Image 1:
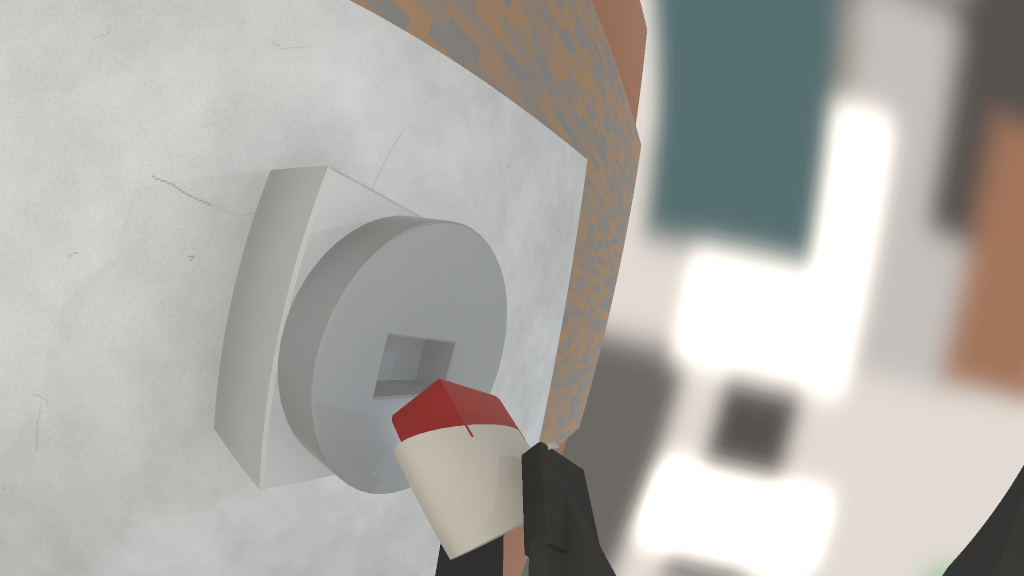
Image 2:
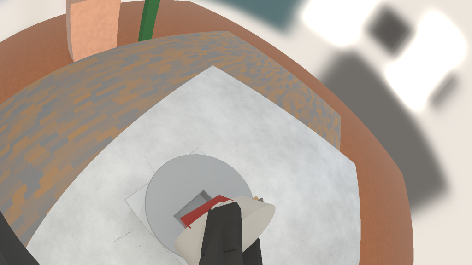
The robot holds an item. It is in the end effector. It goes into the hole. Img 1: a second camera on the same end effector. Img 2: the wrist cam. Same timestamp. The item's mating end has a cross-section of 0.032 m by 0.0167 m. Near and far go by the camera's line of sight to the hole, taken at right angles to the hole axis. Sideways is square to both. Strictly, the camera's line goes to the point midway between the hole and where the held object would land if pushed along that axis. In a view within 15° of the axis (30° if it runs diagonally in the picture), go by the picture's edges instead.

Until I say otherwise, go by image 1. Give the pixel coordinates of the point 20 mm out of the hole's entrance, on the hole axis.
[475, 391]
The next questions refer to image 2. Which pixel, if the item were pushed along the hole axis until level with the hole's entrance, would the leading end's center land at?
[199, 219]
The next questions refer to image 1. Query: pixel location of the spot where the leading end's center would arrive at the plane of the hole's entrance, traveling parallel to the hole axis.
[407, 385]
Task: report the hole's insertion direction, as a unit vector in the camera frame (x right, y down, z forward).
[-0.87, -0.20, 0.45]
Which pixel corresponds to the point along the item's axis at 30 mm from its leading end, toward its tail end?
[505, 502]
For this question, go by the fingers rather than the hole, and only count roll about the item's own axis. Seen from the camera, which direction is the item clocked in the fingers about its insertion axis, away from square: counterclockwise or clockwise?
clockwise
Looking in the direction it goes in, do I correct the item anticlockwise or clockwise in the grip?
anticlockwise
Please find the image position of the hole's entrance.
[419, 368]
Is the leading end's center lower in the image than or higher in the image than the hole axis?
Lower
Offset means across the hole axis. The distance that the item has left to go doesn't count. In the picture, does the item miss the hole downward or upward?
It misses downward in the picture.
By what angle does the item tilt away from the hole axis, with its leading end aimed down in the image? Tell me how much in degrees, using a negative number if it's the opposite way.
-35
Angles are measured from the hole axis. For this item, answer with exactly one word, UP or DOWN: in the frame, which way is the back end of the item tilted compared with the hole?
DOWN
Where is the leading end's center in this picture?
[448, 404]
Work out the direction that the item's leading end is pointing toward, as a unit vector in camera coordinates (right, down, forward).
[-0.52, -0.67, 0.53]
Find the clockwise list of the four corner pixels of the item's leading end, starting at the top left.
[392, 415], [439, 378], [494, 395], [455, 424]
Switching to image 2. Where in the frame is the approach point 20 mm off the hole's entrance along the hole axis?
[203, 204]
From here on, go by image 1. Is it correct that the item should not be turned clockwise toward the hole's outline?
Yes
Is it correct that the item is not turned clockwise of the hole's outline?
No
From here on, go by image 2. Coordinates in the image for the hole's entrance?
[197, 210]
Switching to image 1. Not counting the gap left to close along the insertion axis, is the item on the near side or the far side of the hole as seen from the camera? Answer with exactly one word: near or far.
near
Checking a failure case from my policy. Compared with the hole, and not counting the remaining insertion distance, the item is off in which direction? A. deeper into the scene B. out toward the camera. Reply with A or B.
B
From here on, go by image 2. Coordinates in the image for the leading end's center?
[203, 215]
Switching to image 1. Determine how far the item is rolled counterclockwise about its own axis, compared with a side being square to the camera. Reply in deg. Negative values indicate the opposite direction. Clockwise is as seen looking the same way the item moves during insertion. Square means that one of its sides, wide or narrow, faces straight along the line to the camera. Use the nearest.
24
